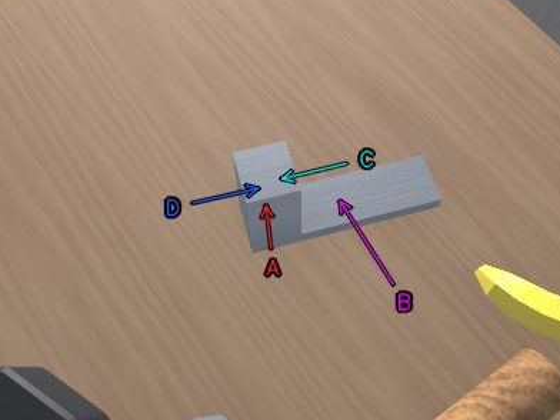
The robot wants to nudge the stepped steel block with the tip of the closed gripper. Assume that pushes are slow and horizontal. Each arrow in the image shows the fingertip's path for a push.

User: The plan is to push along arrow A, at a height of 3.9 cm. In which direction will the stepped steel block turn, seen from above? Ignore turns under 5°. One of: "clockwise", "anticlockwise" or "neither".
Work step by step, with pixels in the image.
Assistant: The push goes from (270, 248) to (266, 205).
In the image, it goes mostly up.
The center of mass is at (298, 198). Projected to the push's height, it's at (298, 187).
The push's line passes left of the center of mass.
Pushing up, left of the center of mass, turns it clockwise.
Answer: clockwise
